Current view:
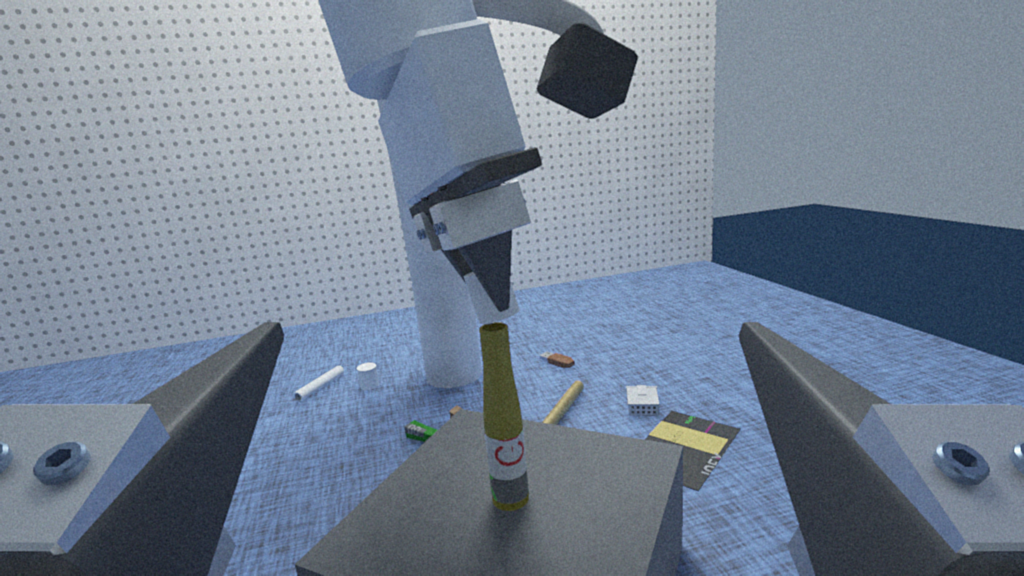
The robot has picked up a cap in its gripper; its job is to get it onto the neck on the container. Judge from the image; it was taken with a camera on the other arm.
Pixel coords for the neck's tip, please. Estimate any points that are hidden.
x=493, y=326
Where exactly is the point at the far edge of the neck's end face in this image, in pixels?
x=493, y=321
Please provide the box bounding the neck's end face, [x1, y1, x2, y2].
[478, 321, 508, 332]
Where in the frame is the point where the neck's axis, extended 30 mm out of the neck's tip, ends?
x=486, y=258
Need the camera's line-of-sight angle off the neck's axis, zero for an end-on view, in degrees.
70°
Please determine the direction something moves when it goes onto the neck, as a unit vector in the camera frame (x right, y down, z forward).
[0.08, 0.96, 0.28]
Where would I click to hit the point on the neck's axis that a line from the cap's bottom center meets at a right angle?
x=492, y=315
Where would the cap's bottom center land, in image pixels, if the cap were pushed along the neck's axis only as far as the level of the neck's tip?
x=500, y=327
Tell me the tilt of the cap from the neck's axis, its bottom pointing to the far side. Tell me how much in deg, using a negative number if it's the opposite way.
-8
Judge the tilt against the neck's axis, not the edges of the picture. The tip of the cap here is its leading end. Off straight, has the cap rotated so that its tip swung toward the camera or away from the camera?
Toward the camera
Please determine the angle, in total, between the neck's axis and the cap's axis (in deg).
14°
